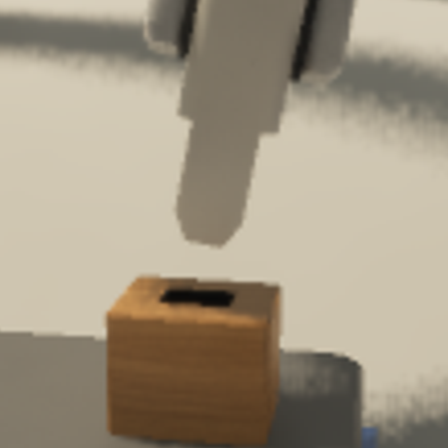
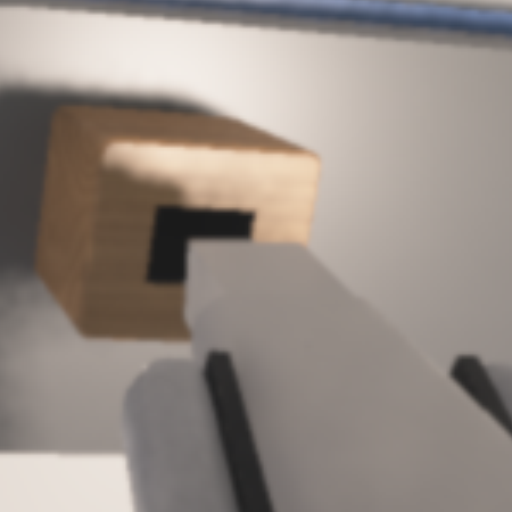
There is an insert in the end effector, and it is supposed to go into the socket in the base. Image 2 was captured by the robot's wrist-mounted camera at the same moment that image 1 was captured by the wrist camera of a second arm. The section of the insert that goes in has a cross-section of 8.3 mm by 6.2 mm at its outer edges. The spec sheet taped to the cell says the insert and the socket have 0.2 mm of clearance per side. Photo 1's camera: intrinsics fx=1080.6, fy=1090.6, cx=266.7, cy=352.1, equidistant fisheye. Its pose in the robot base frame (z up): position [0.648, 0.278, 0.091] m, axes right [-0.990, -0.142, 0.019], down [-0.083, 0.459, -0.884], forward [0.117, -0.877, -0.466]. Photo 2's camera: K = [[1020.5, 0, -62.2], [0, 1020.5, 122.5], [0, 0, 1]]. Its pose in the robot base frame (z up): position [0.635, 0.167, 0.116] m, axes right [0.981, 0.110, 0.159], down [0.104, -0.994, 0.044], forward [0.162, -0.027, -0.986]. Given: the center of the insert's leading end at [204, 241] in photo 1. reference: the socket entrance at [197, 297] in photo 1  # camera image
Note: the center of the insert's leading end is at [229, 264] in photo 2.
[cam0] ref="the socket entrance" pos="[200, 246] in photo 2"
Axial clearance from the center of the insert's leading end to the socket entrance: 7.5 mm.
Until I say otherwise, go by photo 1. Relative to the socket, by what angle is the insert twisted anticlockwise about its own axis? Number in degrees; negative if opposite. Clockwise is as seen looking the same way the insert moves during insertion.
+5
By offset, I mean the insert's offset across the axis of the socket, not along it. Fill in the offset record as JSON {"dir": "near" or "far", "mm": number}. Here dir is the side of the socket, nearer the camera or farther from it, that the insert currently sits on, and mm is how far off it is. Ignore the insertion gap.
{"dir": "near", "mm": 1}
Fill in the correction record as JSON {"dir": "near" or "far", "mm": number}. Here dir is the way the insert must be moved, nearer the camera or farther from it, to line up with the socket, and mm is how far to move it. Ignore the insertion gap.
{"dir": "far", "mm": 1}
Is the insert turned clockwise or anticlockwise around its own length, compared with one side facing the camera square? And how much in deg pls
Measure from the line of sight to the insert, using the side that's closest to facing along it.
Hard to tell from this view: somewhere between 18° clockwise and 11° anticlockwise. A closer look or another angle would help.
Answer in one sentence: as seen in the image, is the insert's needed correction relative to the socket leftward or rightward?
Its needed correction is leftward.
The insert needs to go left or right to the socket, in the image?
Left
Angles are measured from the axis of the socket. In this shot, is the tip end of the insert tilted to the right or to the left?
It's tilted to the left.
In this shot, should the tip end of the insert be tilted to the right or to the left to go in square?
It should be tilted to the right.
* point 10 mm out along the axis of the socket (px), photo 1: [199, 219]
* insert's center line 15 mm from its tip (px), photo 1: [228, 121]
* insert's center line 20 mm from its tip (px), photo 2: [316, 378]
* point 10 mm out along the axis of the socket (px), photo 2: [252, 287]
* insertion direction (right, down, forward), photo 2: [-0.15, -0.19, 0.97]
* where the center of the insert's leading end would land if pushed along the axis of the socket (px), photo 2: [192, 235]
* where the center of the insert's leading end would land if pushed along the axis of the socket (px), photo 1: [203, 300]
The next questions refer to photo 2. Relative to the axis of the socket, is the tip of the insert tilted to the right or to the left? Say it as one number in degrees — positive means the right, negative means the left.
+10
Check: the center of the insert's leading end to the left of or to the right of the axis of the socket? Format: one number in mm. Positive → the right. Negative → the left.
-1
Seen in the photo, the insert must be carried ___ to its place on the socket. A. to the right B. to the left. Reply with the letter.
A
